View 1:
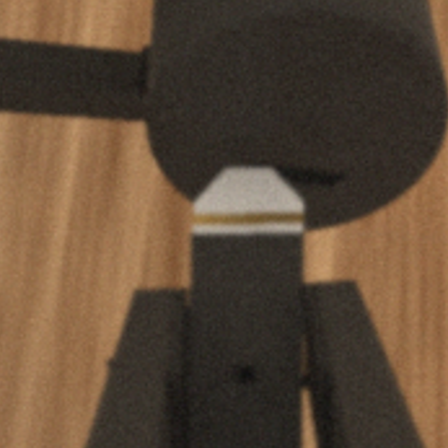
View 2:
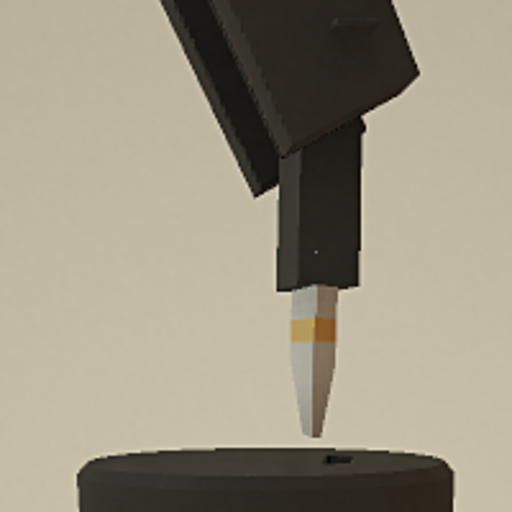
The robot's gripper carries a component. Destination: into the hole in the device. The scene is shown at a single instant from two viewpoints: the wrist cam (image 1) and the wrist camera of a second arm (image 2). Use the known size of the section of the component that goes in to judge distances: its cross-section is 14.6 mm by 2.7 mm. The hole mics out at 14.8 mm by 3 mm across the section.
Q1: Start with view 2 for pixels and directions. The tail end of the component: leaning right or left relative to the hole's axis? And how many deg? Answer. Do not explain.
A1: Right, 1°
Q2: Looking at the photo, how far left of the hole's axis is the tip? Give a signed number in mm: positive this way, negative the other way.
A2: 2.9
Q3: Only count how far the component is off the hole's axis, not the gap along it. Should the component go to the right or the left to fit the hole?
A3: It should go to the right.
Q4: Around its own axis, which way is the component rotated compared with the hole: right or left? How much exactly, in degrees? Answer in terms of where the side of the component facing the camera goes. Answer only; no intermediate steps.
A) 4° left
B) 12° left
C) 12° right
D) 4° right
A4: C
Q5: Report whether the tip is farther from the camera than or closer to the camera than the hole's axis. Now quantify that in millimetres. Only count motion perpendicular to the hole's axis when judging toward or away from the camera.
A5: Closer, 7.5 mm
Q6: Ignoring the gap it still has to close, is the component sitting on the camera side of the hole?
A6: Yes
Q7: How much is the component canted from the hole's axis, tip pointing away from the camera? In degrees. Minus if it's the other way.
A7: 2
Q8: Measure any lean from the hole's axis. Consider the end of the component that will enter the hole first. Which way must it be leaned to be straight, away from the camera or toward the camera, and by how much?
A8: Toward the camera, 2°
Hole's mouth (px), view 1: (296, 176)
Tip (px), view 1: (248, 171)
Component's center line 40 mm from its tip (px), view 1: (246, 411)
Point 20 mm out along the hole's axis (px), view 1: (303, 280)
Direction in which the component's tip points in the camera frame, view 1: [0.01, -0.77, 0.63]
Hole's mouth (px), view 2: (338, 458)
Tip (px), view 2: (312, 435)
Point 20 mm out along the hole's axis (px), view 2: (340, 269)
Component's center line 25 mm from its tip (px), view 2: (317, 173)
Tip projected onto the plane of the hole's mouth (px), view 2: (311, 464)
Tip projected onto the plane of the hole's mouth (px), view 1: (248, 156)
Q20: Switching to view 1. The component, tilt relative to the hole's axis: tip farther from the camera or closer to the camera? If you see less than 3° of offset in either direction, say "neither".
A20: neither
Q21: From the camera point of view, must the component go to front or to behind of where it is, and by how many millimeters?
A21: To behind, 4.4 mm
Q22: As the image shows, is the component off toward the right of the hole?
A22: No
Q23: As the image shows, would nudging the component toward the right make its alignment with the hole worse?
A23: No
